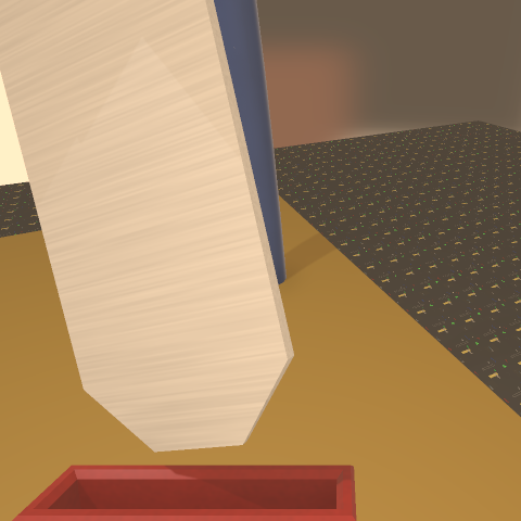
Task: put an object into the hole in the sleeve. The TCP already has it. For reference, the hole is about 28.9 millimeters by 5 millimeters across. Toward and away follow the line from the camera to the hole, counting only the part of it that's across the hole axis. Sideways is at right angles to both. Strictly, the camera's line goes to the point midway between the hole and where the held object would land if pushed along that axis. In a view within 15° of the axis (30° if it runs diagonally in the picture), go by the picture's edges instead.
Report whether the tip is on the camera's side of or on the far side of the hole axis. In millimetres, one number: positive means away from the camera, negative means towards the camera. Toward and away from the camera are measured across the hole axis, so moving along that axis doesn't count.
1

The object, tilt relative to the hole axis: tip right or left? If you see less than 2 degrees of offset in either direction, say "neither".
right
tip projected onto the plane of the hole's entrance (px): (201, 483)
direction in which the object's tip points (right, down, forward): [0.21, 0.98, 0.06]
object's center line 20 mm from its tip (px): (153, 260)
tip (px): (199, 446)

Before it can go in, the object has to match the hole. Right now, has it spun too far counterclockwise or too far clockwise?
clockwise

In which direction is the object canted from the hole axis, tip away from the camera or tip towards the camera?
towards

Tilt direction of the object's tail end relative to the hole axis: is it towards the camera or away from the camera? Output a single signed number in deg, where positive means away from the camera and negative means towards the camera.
10
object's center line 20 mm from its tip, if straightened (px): (187, 257)
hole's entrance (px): (199, 488)
